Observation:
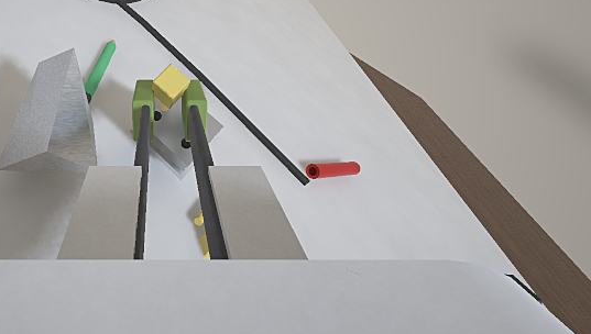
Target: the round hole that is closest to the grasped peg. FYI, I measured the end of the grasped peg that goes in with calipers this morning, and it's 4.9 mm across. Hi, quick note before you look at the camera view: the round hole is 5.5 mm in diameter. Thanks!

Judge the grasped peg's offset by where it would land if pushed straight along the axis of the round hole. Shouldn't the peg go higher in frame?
No

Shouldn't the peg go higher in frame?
No

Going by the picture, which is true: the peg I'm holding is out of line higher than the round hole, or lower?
higher

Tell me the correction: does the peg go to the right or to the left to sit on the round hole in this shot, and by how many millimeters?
To the left, 4 millimeters

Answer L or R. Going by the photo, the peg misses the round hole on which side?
R

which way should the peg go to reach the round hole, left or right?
left

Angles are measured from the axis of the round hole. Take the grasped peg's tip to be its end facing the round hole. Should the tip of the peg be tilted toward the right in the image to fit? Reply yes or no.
yes
